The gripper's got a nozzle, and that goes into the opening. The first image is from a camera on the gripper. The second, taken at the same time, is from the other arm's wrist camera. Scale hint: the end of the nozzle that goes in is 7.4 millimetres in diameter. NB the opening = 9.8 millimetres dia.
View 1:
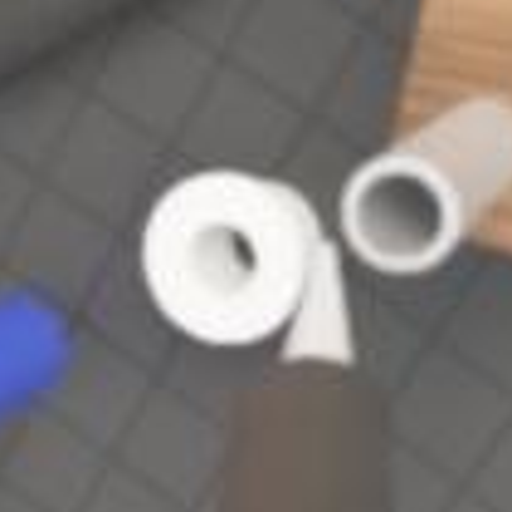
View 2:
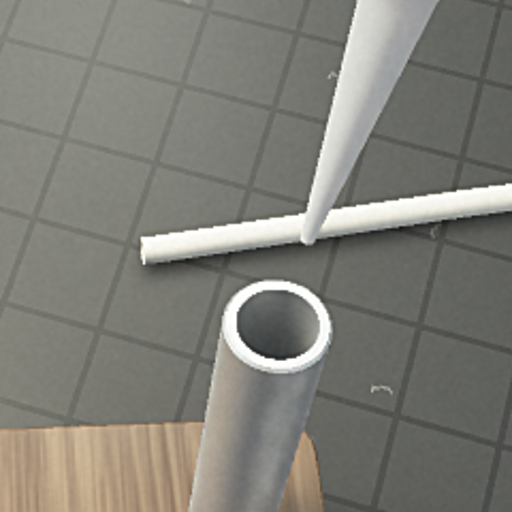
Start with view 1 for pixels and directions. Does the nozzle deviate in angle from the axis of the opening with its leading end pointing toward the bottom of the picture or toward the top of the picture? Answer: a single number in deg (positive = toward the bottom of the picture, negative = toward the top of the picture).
-13
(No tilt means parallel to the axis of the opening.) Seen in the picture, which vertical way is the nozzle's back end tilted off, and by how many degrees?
Down, 13°
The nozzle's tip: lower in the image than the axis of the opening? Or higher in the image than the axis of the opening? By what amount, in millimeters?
higher, 0.5 mm
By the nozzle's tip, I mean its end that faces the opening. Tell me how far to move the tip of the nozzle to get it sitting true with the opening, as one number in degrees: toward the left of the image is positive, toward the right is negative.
-12°
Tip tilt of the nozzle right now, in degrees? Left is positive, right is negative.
+12°
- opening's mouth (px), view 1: [399, 215]
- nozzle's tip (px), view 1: [325, 249]
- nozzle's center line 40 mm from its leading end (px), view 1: [309, 475]
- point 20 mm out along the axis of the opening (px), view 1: [354, 254]
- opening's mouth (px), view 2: [277, 324]
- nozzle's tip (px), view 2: [307, 239]
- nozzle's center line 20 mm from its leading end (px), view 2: [369, 73]
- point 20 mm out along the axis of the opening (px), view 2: [302, 222]
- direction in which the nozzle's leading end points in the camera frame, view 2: [-0.15, 0.68, 0.72]
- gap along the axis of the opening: 20.7 mm
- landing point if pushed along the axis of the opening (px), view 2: [281, 343]
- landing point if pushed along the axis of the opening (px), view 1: [375, 209]
